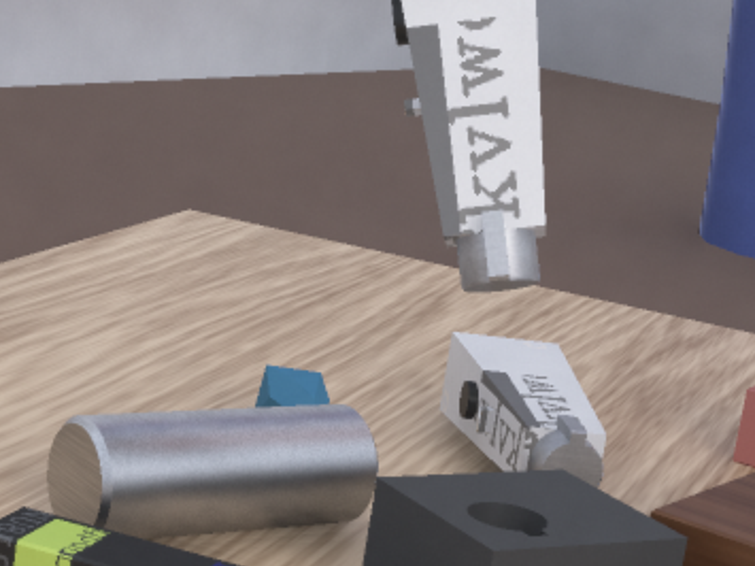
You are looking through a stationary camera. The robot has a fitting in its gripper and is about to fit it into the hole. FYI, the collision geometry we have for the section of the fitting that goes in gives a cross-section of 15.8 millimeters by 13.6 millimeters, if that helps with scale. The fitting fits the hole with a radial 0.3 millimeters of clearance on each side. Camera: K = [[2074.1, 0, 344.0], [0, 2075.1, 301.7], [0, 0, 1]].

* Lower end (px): (501,286)
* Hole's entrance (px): (507,516)
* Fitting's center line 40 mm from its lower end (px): (476,59)
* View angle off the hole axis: 72°
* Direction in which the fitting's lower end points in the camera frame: [0.10, 0.99, -0.13]
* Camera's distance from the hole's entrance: 35.5 cm
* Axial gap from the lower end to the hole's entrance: 37 mm
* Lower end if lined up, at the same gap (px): (544,307)
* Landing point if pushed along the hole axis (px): (466,489)
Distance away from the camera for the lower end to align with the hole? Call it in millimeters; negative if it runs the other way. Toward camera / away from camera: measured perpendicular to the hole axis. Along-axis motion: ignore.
-11
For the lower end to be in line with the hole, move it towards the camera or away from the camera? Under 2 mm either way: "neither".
Towards
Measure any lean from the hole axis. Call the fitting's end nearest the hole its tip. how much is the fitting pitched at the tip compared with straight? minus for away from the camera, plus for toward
+19°
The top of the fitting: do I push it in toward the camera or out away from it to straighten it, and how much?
In toward the camera, 19 degrees
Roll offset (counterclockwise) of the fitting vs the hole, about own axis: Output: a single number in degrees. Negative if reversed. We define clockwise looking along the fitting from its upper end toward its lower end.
-38
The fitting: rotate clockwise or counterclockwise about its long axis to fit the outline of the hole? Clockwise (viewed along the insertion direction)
Counterclockwise
